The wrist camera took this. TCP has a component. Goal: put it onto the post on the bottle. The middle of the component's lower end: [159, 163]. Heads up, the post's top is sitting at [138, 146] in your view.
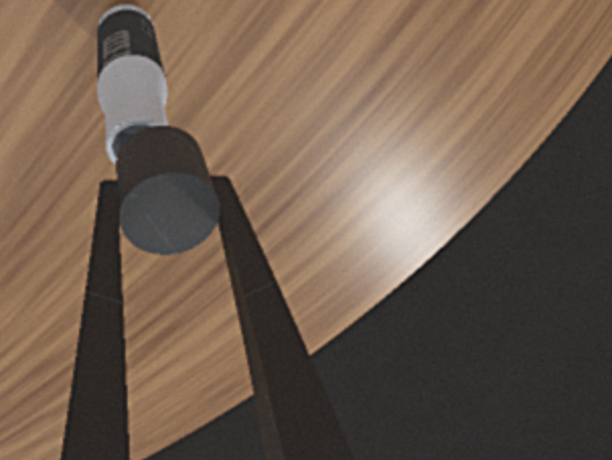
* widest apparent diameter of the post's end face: 65 px
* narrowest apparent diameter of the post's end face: 52 px
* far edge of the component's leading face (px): [163, 199]
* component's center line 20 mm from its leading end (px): [169, 213]
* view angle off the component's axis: 31.0 deg
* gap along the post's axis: 7 mm
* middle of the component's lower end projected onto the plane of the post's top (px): [156, 145]
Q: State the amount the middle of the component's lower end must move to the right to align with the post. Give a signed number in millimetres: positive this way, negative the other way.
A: -4
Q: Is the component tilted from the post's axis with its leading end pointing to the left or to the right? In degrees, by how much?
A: left, 1.2 deg
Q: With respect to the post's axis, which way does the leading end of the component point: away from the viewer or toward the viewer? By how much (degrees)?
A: away, 7.3 deg
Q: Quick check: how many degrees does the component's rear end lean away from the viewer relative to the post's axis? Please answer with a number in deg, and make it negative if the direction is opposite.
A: -7.3
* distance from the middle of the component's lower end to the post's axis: 4 mm
